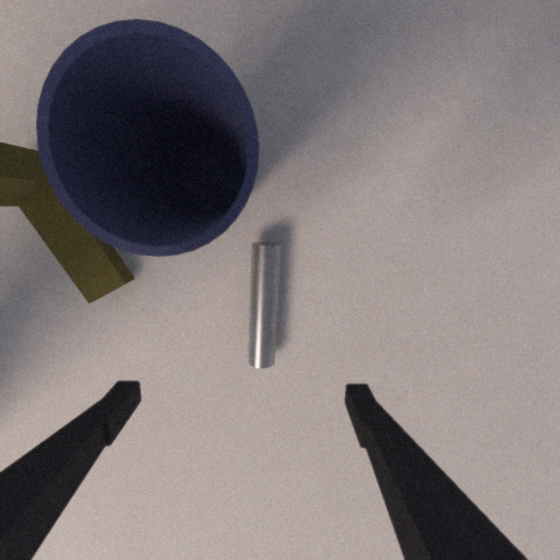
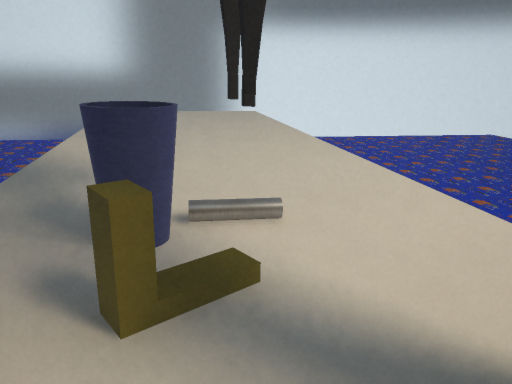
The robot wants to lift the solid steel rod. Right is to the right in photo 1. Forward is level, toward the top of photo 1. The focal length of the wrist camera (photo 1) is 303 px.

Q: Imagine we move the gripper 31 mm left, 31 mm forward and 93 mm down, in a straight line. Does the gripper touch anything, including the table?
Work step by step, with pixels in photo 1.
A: Path of the gripper's tip: [243, 392] to [207, 264]
Height above the table: 105 mm to 13 mm
After 97 mm, a finger hits the solid steel rod at [270, 265].
Answer: Yes

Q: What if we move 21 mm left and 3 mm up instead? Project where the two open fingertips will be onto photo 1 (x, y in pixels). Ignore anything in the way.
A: [79, 396] and [289, 398]
